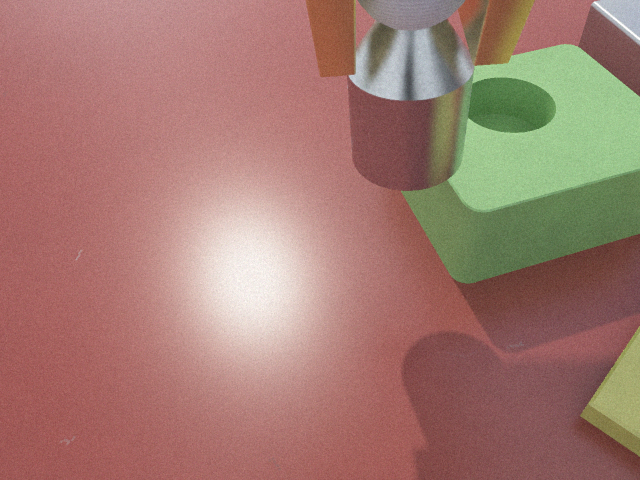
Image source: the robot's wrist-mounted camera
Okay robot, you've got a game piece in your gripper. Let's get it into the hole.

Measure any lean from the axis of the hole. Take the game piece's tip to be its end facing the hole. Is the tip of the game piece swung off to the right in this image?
Yes.
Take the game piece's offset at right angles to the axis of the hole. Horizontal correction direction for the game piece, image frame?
right
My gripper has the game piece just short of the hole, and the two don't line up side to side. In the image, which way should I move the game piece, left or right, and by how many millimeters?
Right, 19.9 mm
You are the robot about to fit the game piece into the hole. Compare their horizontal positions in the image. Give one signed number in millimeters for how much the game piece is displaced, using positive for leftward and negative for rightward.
+19.9 mm
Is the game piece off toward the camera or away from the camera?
toward the camera
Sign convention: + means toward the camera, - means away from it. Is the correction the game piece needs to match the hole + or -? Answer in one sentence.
The correction is -.
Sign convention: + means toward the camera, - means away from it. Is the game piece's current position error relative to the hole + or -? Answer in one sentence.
The error is +.
